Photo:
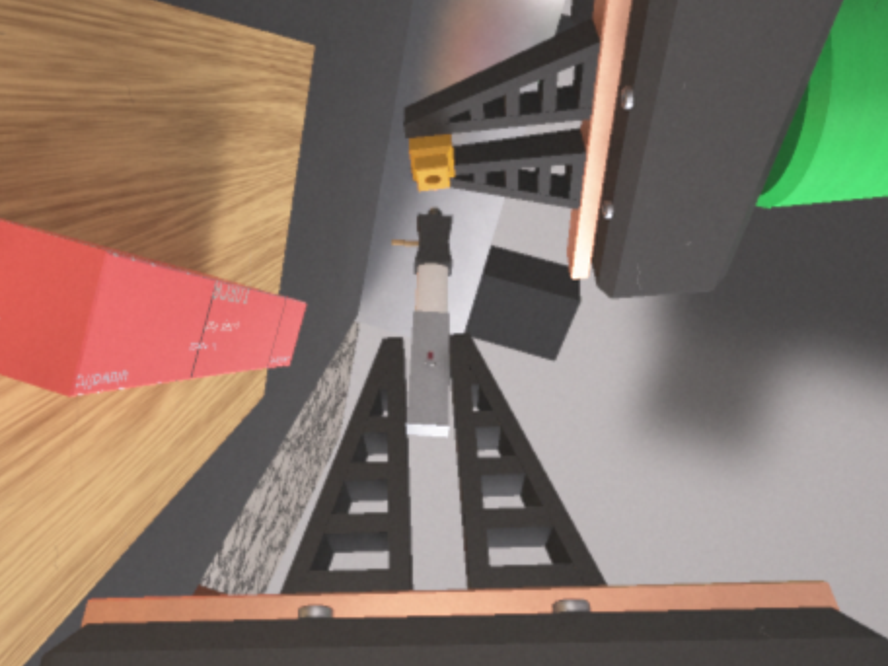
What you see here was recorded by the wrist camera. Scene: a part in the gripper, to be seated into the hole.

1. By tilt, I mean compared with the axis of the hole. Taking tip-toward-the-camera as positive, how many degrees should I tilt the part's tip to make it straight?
2 degrees
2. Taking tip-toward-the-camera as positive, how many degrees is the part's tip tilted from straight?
-2 degrees
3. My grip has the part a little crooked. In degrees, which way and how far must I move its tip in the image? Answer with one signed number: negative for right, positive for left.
3°
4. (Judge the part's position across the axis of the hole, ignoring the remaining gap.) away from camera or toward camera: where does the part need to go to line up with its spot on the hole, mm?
away from camera, 1.8 mm
